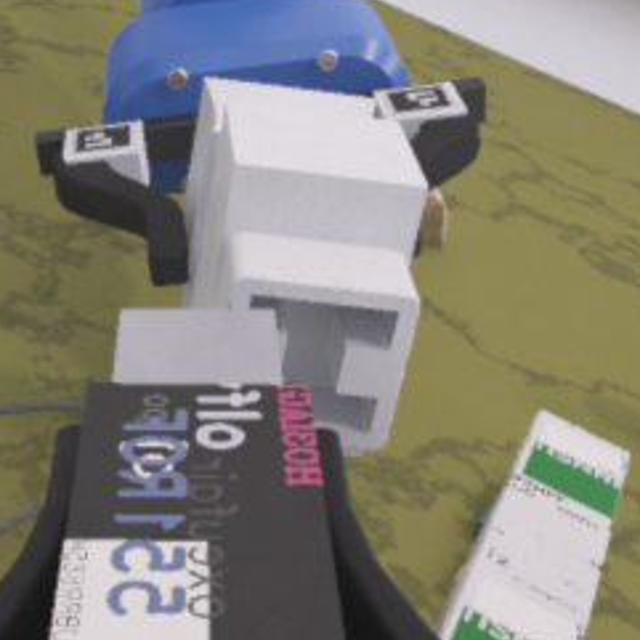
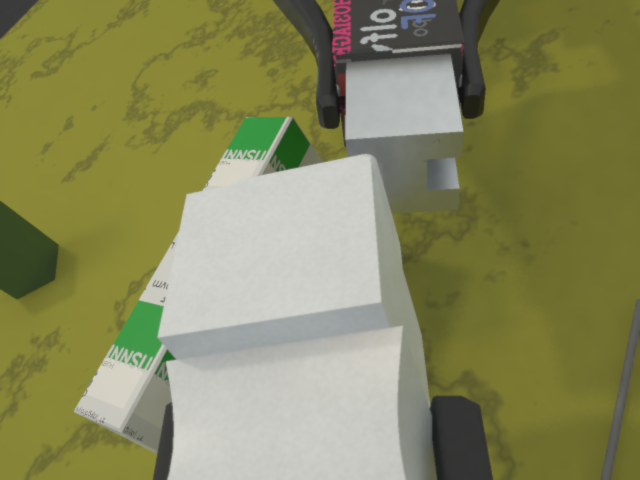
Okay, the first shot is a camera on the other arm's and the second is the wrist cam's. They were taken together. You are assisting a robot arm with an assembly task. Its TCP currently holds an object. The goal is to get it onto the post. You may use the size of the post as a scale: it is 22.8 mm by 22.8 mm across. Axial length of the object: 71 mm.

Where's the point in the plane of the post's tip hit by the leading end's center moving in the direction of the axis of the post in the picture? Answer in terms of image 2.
(321, 190)

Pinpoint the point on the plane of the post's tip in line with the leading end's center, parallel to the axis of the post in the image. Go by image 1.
(315, 391)

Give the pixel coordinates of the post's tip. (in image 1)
(197, 376)

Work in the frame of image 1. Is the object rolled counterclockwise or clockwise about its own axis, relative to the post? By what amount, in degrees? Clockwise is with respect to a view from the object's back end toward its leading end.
counterclockwise, 9°

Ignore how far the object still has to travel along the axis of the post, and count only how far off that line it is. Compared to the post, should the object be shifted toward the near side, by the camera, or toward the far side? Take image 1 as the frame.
Toward the near side, 4.1 mm.

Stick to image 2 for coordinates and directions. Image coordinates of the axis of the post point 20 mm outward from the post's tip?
(410, 252)

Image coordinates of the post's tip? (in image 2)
(404, 176)

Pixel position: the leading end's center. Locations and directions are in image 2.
(319, 217)

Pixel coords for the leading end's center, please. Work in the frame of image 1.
(311, 366)

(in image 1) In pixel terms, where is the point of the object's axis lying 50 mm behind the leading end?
(282, 224)

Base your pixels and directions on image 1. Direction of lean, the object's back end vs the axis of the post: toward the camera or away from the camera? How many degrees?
toward, 2°

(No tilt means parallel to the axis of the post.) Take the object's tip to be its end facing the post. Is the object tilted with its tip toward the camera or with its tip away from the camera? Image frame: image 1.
It's tilted 2° with its tip away from the camera.

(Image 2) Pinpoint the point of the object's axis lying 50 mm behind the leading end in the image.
(318, 452)

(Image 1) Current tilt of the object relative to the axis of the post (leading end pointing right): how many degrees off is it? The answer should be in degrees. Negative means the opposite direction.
2

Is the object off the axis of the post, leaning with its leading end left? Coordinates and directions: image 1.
no

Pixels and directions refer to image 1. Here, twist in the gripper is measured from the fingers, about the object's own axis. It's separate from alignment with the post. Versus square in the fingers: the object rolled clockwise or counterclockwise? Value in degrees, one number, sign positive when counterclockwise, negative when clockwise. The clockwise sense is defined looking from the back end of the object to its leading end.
15

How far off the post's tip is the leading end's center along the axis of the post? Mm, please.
7.6 mm
